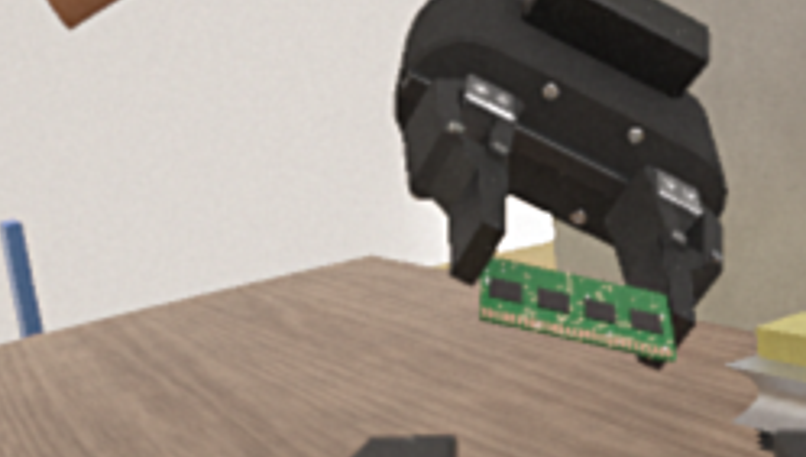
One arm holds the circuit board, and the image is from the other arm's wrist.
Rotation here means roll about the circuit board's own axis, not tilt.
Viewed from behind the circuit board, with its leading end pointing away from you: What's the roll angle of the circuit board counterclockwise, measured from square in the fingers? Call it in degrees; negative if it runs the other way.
-13.9
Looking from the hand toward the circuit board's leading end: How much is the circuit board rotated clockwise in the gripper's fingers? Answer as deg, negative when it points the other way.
13.9
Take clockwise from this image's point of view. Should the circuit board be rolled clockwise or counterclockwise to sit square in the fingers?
Clockwise
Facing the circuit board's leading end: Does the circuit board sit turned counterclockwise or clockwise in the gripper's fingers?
Counterclockwise
